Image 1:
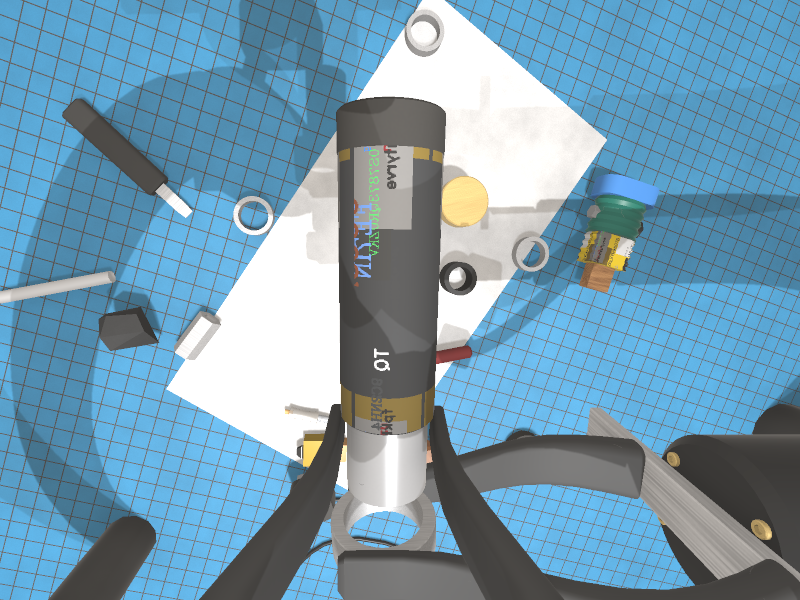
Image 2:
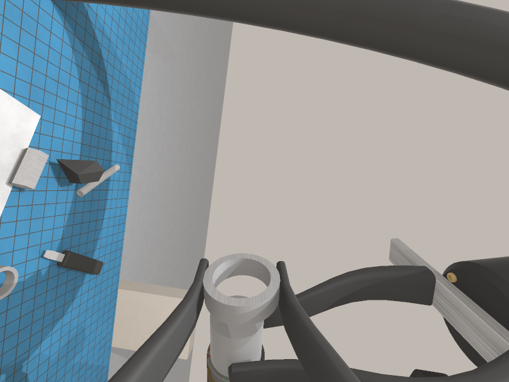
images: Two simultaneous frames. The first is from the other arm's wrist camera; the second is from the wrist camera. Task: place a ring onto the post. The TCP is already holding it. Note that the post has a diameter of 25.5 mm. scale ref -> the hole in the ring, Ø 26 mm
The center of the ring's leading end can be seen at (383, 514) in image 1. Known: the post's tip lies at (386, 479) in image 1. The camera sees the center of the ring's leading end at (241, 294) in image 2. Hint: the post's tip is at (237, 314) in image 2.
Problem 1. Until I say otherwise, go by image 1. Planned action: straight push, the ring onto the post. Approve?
No. Tilt the ring's back end 2° to the left and 2° nearer to the camera, pivoting on its leading end. Shift the ring 0.9 mm to the right and 1.9 mm further from the camera. Then push it straight on.
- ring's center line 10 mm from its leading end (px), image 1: (384, 539)
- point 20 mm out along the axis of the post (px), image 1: (385, 532)
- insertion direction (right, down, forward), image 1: [0.01, -0.98, -0.19]
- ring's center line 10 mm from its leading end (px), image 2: (241, 276)
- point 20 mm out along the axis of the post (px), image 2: (238, 279)
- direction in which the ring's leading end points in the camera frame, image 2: [0.00, 0.93, 0.36]
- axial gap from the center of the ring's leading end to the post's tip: 11.3 mm
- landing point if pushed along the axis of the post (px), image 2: (241, 313)
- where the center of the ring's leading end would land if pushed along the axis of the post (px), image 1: (383, 483)

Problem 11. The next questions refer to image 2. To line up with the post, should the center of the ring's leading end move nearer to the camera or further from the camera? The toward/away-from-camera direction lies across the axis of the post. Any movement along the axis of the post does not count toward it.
nearer

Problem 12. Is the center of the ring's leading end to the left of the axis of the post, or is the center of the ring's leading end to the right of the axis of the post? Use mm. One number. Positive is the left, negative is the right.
-1.9

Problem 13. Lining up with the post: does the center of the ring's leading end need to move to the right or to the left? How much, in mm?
left, 1.9 mm
